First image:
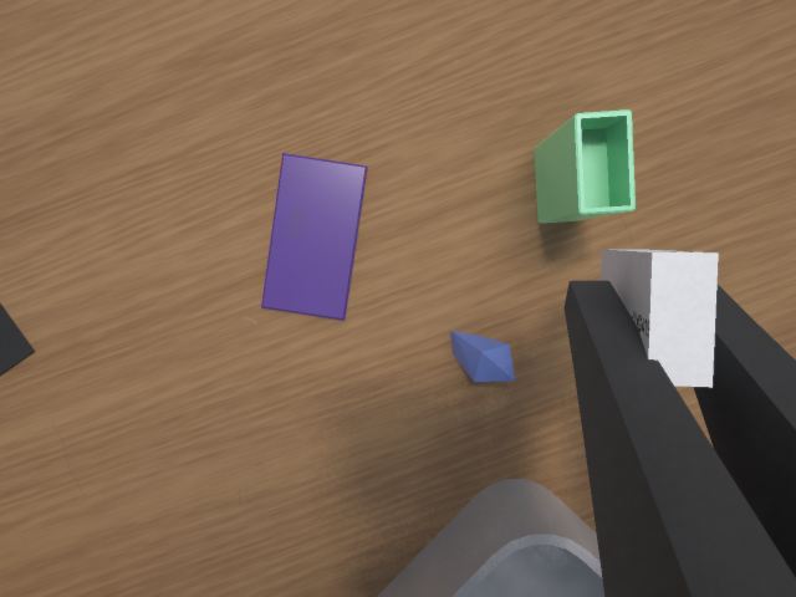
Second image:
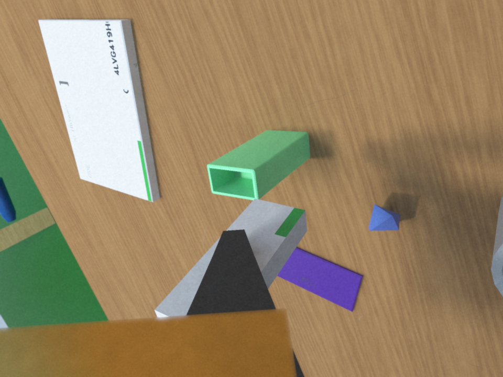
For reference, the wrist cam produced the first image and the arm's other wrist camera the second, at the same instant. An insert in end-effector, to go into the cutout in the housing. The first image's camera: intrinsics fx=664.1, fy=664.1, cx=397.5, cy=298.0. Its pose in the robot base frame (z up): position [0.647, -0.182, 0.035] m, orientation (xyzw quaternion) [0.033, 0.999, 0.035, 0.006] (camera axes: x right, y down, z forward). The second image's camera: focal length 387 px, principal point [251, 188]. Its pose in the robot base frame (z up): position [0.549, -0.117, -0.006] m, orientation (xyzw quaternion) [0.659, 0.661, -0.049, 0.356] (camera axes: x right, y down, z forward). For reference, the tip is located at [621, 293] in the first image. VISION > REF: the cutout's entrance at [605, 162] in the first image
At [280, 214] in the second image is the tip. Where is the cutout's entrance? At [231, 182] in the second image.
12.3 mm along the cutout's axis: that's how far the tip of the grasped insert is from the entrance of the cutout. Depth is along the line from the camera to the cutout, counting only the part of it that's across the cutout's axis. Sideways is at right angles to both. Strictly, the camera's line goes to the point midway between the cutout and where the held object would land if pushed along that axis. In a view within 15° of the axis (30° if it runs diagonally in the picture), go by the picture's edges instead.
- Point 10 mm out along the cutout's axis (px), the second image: [214, 194]
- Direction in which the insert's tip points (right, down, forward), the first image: [0.16, -0.08, 0.98]
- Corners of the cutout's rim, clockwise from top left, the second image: [209, 167], [251, 173], [254, 198], [213, 191]
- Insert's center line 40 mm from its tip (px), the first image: [670, 314]
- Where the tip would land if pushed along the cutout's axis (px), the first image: [602, 289]
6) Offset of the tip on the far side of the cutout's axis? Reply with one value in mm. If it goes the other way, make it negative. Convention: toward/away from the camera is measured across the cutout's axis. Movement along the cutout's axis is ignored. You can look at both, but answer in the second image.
-19.7
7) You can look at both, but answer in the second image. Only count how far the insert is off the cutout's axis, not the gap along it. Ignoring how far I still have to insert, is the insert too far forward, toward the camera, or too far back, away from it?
It's too far forward.
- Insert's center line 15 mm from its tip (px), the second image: [256, 245]
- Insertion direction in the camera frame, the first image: [0.01, -0.07, 1.00]
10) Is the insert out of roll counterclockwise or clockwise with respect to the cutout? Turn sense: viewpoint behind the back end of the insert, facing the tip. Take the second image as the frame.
Clockwise
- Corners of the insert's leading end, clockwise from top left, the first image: [601, 249], [643, 249], [640, 336], [598, 335]
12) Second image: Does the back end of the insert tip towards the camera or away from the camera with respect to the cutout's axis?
Away
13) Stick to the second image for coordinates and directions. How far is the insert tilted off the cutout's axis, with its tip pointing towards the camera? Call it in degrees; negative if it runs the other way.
+5
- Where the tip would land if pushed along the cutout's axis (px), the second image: [298, 197]
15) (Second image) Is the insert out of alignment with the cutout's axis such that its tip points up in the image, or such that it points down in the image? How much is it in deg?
Up, 7°
